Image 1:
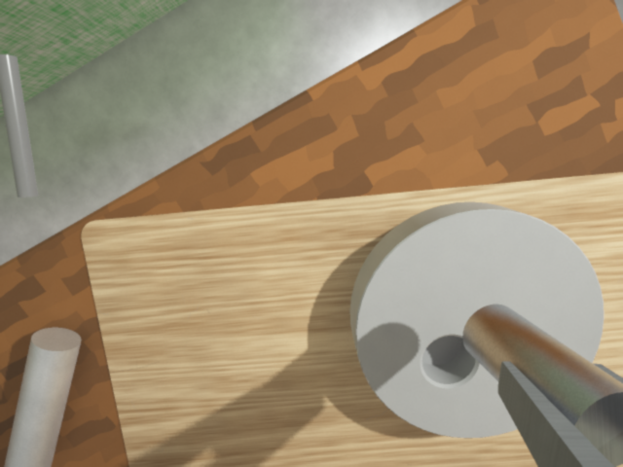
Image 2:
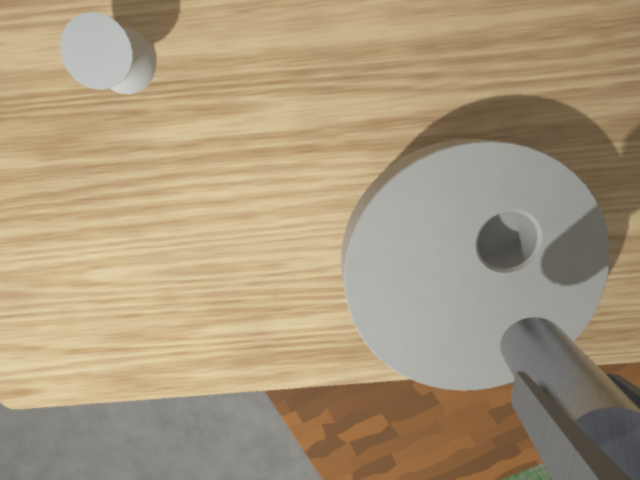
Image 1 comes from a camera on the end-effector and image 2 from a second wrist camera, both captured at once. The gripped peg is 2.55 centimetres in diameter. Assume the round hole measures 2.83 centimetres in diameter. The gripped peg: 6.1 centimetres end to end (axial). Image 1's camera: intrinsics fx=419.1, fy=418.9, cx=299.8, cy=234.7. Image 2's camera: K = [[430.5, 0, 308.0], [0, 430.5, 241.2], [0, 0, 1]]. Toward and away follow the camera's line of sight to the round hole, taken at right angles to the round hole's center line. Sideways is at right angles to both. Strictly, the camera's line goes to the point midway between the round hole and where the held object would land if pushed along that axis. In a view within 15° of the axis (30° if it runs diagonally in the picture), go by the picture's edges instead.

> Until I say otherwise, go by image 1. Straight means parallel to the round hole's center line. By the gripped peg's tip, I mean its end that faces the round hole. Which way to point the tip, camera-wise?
Away from the camera.

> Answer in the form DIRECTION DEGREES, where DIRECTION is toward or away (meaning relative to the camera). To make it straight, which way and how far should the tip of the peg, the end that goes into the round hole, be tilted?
away 6

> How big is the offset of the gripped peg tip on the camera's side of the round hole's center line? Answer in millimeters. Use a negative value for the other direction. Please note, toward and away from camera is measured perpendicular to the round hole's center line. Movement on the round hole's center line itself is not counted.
25.3

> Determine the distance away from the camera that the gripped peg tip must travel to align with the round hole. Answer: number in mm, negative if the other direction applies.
25.3

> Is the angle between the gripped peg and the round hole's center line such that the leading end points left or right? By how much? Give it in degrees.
5° left

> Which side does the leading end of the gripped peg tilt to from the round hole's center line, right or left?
Left

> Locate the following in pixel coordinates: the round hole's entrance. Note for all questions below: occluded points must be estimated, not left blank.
x=449, y=361

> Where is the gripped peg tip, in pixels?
x=491, y=332

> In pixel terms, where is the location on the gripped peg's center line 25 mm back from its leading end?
x=530, y=364

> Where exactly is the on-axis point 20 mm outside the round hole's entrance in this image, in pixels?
x=464, y=383

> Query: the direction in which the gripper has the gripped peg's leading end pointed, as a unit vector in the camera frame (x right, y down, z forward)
[-0.13, -0.24, 0.96]

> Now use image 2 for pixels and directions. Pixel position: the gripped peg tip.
x=532, y=346

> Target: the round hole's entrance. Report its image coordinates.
x=508, y=241

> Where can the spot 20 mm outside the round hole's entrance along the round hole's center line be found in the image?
x=529, y=253

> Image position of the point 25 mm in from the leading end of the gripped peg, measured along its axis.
x=557, y=378

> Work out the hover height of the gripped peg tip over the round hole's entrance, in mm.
37.1

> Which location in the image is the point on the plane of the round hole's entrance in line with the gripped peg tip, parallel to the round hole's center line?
x=495, y=309

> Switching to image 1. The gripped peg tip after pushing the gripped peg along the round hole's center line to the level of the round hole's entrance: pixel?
x=459, y=299
